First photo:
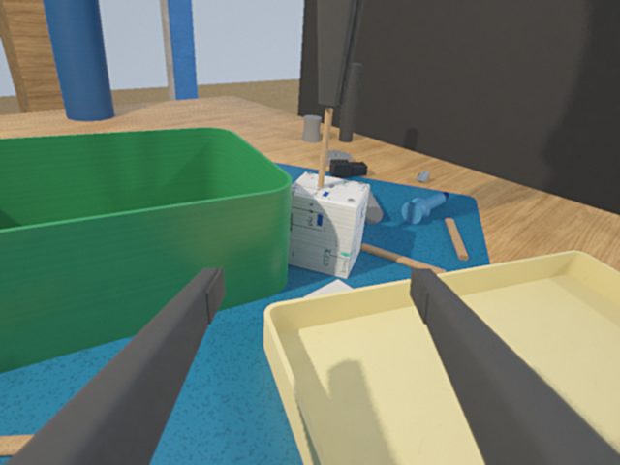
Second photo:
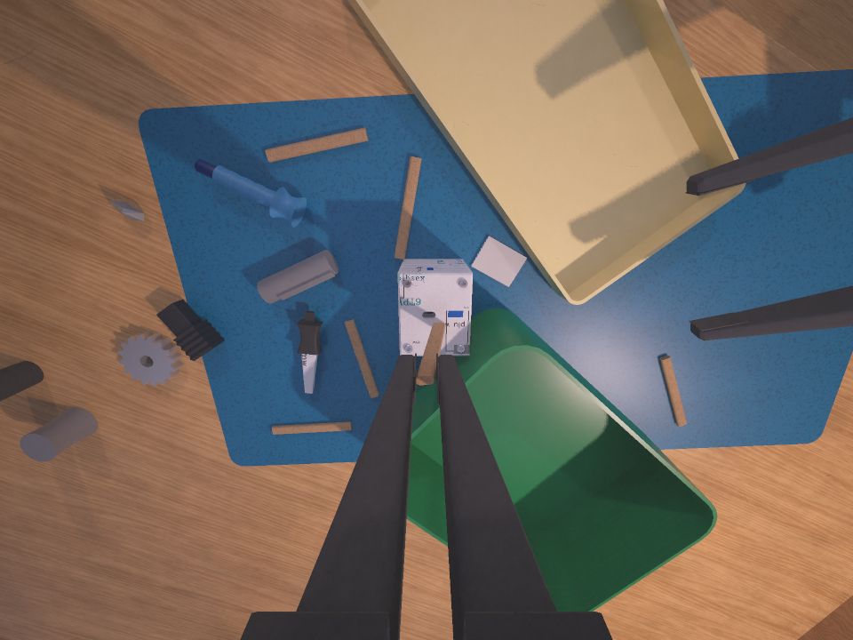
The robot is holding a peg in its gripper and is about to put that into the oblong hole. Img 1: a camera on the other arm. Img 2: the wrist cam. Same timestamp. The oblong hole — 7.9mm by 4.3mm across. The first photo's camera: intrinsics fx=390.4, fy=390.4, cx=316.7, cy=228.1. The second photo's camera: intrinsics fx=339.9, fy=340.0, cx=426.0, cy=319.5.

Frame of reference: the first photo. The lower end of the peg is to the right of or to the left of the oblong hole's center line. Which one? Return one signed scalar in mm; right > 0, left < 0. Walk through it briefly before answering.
Tip at (320,186), oblong hole at (331,186)
Gap along the axis ≈ 0.6 mm
Pushed straight in, it lands at (320,187)
Its miss has a component of 10.7 px left
Scale that way ≈ 1.43 px/mm
Offset = 10.7 / 1.43 = 7.5 mm
Answer: -7.5
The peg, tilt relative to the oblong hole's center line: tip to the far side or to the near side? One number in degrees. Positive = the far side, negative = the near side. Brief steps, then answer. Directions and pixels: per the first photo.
If it were straight, the peg would be seen about 68° from end-on
It's seen about 75° from end-on
Its tail end leans 75 - 68 = 7° to the far side, so its tip points to the near side
Answer: -7
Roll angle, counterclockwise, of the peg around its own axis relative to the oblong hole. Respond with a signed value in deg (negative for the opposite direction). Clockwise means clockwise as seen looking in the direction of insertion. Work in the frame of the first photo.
8
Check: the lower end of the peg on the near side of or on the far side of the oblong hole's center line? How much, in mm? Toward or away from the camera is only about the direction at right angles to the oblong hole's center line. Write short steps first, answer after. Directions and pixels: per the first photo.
The first photo: tip at (320,186), oblong hole at (331,186)
The second photo: tip at (439,325), oblong hole at (428,315)
Let g be the gap along the axis, d the offset away from the first photo's camera, and s the offset to the right in the first photo
s ≈ -7.5 mm
In the first photo it looks -1.0 mm out along the axis: 0.93 g + 0.38 d + 0.01 s = -1.0
In the second photo it looks 5.8 mm across the axis (right is positive): -0.97 d - 0.23 s = 5.8
Solving: g = 0.7 mm, d = -4.2 mm
Answer: near side, 4.2 mm
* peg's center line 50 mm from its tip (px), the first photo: (329,112)
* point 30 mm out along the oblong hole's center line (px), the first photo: (335,144)
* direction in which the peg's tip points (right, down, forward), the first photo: [-0.11, 0.92, 0.37]
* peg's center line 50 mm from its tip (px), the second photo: (429,362)
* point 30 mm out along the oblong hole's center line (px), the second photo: (429,333)
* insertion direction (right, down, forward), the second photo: [0.00, -0.31, 0.95]
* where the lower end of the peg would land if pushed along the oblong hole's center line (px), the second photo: (439,325)
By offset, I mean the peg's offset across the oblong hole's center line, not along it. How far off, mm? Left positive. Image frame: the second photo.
-5.5 mm
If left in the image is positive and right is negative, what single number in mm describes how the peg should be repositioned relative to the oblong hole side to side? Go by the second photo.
+5.5 mm
